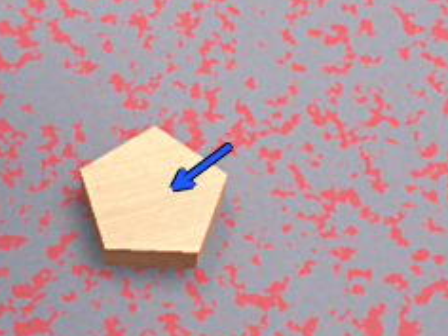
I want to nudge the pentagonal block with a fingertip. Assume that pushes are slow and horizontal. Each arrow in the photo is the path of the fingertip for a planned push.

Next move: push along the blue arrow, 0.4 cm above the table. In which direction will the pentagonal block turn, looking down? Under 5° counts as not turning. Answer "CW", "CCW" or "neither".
neither

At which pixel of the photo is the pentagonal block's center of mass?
[152, 202]

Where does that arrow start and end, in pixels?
From [228, 146] to [175, 186]
